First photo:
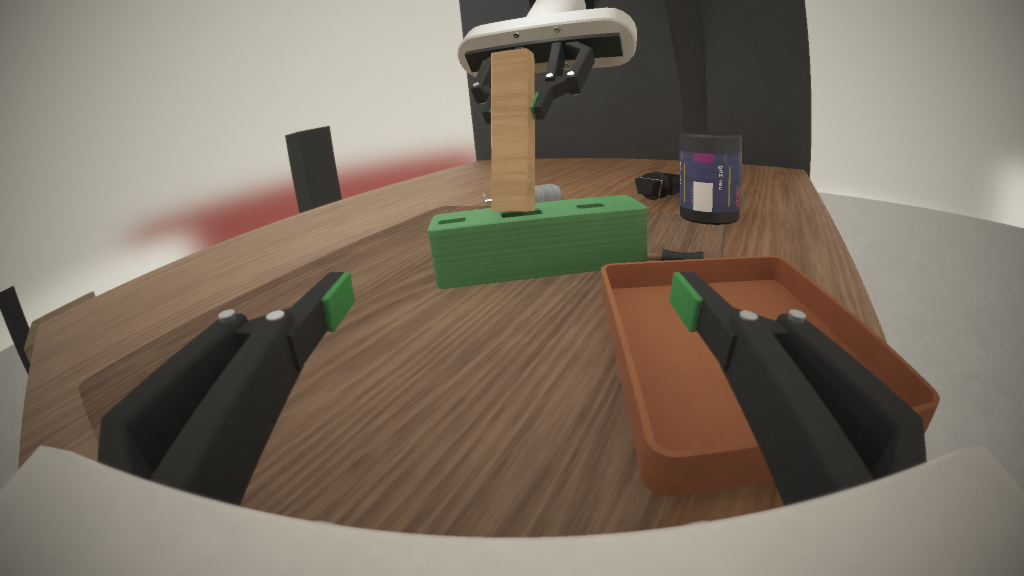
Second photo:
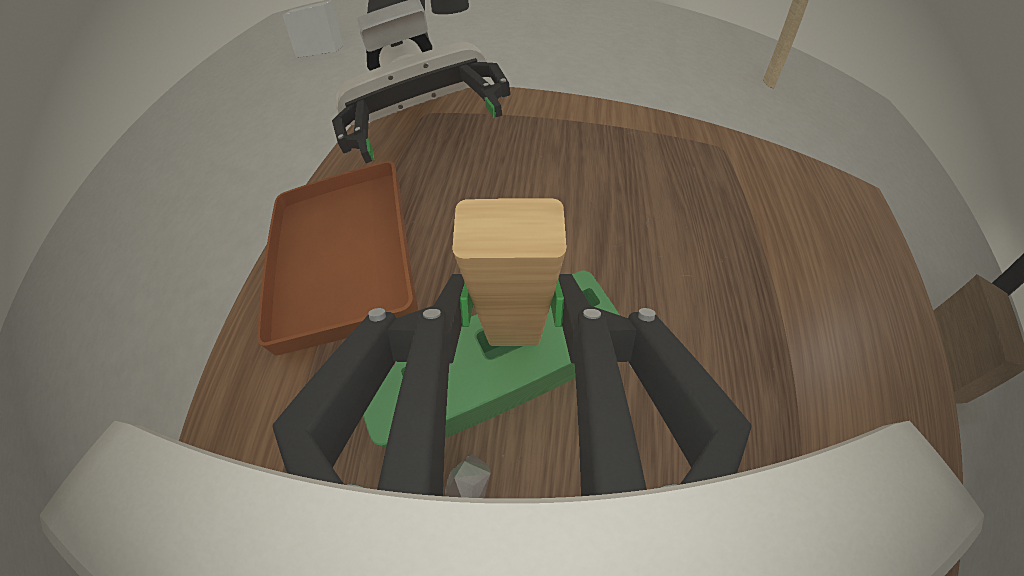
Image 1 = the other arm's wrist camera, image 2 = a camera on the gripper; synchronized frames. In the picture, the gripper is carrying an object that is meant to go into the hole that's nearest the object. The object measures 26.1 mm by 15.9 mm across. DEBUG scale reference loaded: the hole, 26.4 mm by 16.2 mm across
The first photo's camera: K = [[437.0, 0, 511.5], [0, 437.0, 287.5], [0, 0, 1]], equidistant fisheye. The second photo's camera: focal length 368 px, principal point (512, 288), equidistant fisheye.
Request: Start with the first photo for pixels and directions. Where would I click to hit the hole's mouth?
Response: (521, 212)
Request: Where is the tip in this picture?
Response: (513, 210)
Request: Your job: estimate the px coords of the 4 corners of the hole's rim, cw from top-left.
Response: (501, 212), (539, 208), (543, 213), (502, 217)
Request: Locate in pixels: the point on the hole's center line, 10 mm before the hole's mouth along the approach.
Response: (520, 197)
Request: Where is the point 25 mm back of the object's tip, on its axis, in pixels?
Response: (513, 172)
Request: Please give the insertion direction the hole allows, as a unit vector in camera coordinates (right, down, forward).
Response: [0.10, 0.92, 0.39]
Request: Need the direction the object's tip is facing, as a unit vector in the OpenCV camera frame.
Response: [0.00, 0.98, 0.21]
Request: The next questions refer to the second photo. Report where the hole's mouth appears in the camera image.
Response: (504, 336)
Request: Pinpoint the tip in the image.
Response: (514, 330)
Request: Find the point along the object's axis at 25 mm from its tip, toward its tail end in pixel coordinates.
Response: (513, 318)
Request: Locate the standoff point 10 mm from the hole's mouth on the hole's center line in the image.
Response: (504, 327)
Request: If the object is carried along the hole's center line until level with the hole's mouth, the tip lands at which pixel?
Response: (514, 332)
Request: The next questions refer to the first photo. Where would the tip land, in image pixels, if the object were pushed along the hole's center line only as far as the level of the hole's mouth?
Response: (513, 213)
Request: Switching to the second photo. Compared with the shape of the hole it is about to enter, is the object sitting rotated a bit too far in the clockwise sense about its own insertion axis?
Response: Yes
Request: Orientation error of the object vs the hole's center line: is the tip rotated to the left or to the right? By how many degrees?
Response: 1° right
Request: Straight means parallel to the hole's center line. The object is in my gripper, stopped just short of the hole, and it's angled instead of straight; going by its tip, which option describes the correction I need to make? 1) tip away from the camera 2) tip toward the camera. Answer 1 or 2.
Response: 2
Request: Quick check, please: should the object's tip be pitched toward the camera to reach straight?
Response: Yes
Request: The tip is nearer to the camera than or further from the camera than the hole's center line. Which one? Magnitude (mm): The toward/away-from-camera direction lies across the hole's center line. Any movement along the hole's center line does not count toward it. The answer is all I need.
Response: 2.1 mm further
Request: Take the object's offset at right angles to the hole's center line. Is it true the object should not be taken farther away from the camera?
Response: Yes
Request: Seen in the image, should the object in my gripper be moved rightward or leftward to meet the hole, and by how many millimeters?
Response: Leftward, 4.8 mm
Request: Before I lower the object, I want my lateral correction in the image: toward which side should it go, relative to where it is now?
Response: The left.
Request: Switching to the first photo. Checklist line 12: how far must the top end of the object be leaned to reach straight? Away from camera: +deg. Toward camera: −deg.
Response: -11°
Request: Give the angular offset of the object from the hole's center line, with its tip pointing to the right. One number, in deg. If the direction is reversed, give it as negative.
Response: -5
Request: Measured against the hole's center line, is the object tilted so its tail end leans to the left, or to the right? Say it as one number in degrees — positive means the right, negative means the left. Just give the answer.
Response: 5
